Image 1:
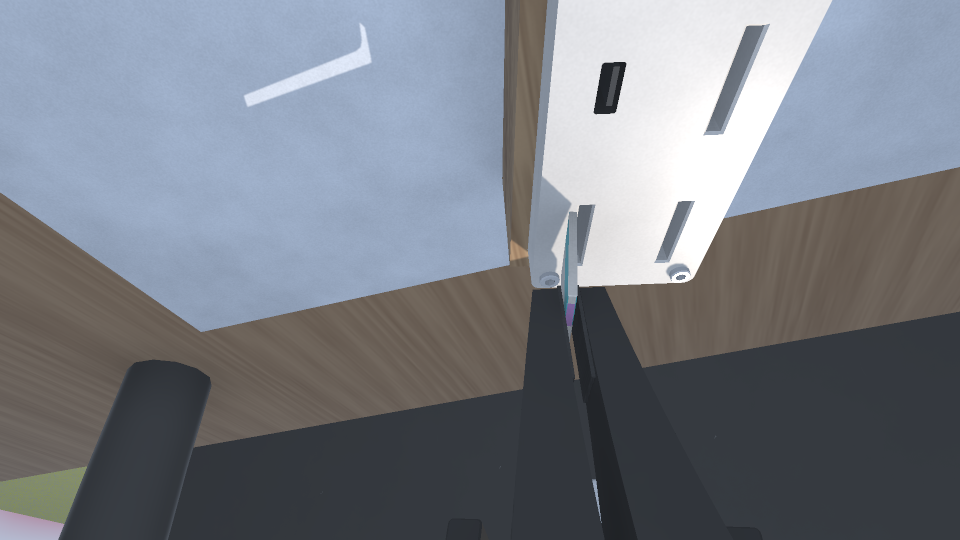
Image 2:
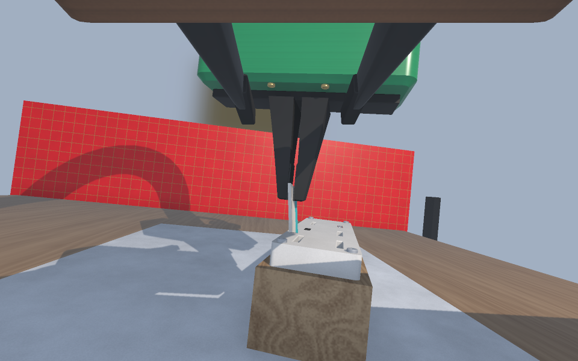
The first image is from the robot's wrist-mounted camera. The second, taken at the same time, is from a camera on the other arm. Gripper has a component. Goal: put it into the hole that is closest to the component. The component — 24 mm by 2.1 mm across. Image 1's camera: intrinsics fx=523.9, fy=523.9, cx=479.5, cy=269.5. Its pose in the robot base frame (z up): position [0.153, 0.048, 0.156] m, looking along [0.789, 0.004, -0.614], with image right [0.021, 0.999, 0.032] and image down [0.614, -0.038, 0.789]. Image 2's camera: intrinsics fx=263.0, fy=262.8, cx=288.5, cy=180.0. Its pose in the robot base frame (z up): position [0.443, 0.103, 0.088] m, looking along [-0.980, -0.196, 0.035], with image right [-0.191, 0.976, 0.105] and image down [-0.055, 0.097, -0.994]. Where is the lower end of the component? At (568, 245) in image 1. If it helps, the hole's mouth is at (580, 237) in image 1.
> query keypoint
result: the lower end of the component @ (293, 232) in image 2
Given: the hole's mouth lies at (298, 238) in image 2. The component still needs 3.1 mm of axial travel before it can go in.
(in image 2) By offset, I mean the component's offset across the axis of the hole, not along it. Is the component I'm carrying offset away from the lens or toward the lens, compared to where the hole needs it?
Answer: It's offset away from the lens.
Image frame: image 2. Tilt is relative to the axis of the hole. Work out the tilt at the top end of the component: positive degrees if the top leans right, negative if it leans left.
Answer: -8°
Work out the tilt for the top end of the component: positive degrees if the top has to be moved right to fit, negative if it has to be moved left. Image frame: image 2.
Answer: +8°
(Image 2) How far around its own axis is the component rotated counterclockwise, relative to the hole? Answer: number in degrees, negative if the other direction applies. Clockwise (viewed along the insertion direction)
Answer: 0
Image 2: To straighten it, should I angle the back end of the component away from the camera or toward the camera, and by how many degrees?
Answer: Toward the camera, 10 degrees
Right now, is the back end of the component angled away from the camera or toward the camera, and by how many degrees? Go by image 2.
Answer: Away from the camera, 10 degrees
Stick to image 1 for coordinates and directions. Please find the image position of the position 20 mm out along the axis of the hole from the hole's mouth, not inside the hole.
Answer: (591, 294)
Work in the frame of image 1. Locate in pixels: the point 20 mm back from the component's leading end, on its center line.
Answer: (567, 295)
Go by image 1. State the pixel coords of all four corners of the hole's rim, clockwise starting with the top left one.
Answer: (579, 206), (592, 206), (580, 264), (569, 265)
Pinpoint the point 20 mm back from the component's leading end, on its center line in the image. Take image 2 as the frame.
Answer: (292, 203)
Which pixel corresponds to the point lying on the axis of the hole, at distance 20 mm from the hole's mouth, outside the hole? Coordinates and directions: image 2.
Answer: (301, 208)
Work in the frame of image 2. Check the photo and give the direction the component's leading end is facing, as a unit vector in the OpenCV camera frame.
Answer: [0.02, 0.98, -0.22]
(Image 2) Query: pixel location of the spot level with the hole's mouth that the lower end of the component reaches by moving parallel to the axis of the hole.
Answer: (293, 237)
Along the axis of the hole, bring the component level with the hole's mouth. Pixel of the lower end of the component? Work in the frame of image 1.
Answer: (567, 237)
